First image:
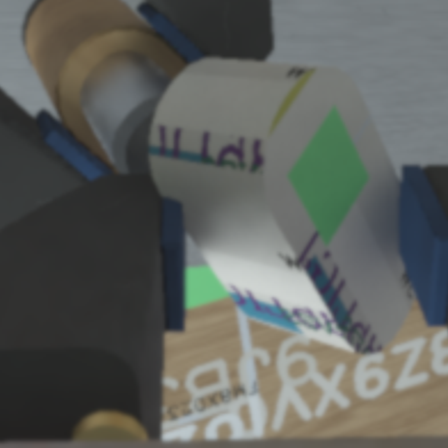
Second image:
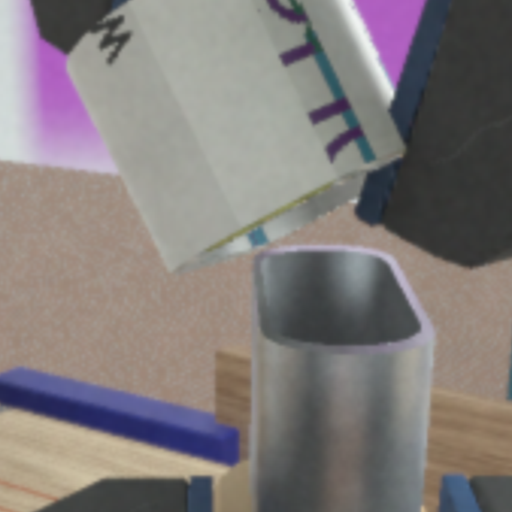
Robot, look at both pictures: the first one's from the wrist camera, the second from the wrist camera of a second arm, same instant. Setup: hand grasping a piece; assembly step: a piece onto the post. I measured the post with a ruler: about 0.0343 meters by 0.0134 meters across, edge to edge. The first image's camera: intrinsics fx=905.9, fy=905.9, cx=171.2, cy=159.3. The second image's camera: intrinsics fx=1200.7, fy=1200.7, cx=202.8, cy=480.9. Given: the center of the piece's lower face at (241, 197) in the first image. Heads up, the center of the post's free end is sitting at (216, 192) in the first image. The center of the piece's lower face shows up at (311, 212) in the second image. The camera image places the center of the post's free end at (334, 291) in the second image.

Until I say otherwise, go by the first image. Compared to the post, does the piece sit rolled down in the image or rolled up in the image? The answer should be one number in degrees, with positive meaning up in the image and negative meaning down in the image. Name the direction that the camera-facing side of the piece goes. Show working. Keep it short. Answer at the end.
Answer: Across its leading end, its midline runs from (201, 255) to (278, 142)
Matched to the post, that would run from (207, 263) to (272, 134)
So it's rolled about 11° up in the image
Answer: +11
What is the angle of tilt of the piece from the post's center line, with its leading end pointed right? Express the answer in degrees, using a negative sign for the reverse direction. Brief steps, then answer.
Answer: Leading end at (241, 197)
10 mm back along its center line: (305, 210)
If it were straight, that would be at (269, 229)
The difference has a component of 40.0 px right
At about 7.92 px/mm, that's 40.0 / 7.92 = 5.1 mm
Its tail end leans asin(5.1 / 10) = 31° that way, so its leading end points left
Answer: -31
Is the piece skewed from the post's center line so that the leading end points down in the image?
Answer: Yes
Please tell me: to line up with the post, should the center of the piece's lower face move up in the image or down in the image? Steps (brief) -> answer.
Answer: Leading end at (241, 197), post at (216, 192)
Gap along the axis ≈ 6.9 mm
Pushed straight on, it lands at (224, 177)
Its miss has a component of 15.0 px up in the image
Scale that way ≈ 6.86 px/mm
Offset = 15.0 / 6.86 = 2.2 mm
Answer: Down
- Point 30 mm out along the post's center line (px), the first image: (305, 302)
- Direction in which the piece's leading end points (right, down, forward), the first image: [-0.71, -0.13, 0.69]
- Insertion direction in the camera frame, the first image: [-0.26, -0.35, 0.90]
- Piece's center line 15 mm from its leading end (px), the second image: (228, 44)
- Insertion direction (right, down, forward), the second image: [0.01, 0.91, 0.41]
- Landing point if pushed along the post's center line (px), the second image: (308, 294)
